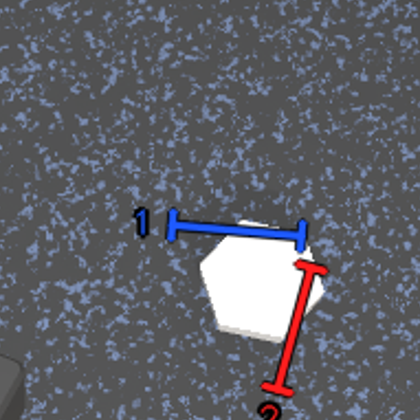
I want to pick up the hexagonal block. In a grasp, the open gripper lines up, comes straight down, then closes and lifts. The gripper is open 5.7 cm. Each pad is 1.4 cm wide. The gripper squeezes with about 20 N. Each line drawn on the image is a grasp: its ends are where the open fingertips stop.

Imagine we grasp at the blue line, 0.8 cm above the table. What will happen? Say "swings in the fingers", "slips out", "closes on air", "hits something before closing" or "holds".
hits something before closing
